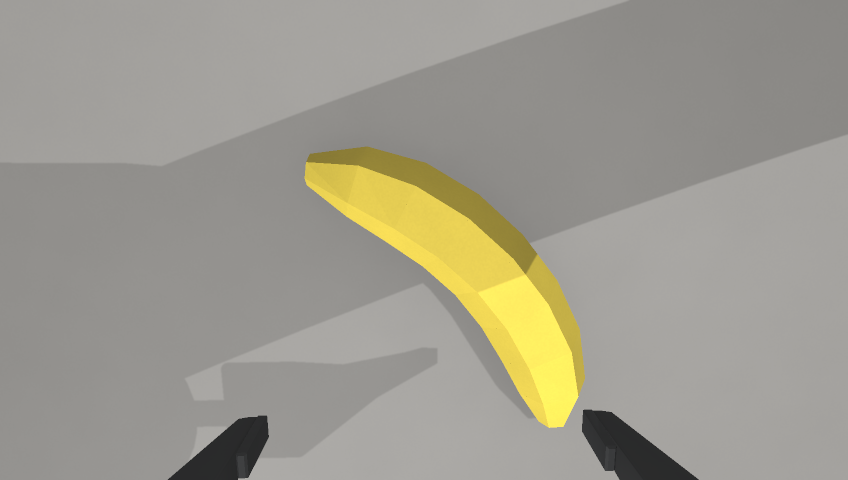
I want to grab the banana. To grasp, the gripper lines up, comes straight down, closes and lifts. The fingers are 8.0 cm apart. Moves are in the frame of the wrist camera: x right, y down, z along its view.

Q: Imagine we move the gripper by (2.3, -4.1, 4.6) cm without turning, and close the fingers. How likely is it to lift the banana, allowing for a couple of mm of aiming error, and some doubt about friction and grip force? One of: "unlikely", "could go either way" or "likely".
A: could go either way

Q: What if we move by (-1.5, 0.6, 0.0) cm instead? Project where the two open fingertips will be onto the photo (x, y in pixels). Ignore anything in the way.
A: (210, 450) and (524, 444)

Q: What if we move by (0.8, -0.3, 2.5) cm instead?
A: (320, 382) and (580, 378)

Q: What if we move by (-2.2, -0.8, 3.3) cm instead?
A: (233, 362) and (481, 357)

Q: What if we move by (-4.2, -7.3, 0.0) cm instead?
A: (102, 138) and (417, 135)

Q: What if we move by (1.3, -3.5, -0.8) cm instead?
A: (312, 289) and (645, 285)

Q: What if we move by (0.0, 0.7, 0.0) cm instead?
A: (268, 452) and (581, 445)
